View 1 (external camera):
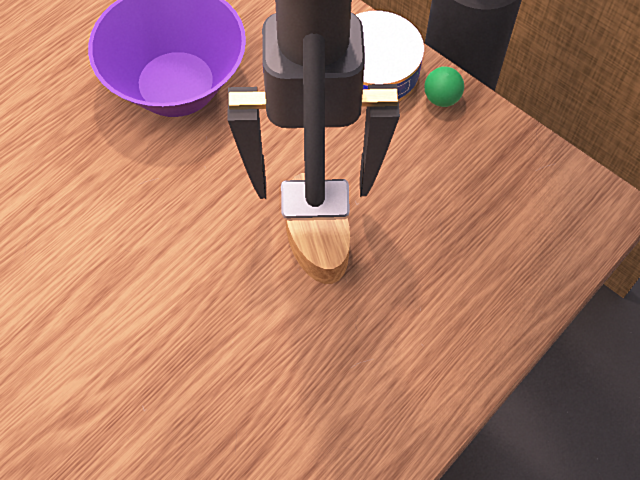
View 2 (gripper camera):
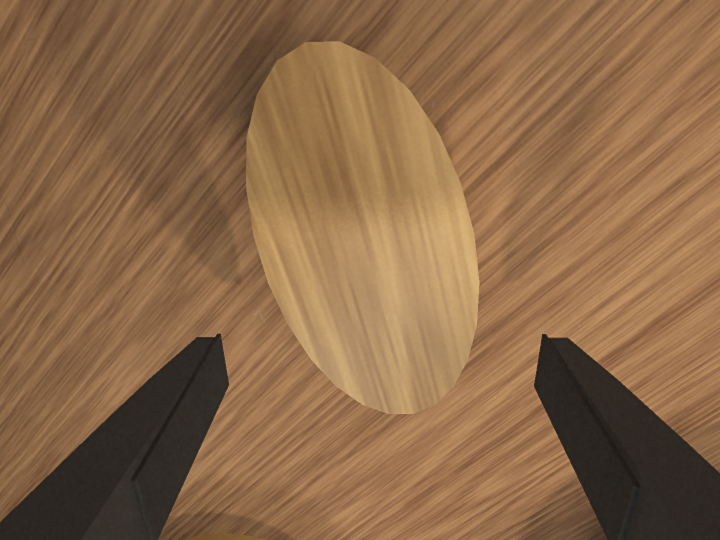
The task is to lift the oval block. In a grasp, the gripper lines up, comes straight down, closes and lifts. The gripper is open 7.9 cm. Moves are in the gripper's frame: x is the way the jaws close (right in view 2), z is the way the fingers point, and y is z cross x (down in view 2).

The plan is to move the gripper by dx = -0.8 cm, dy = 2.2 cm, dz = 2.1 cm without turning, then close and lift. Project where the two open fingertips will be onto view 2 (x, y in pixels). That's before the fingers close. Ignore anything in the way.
(230, 377) and (481, 379)

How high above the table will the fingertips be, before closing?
1.0 cm

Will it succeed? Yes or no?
No
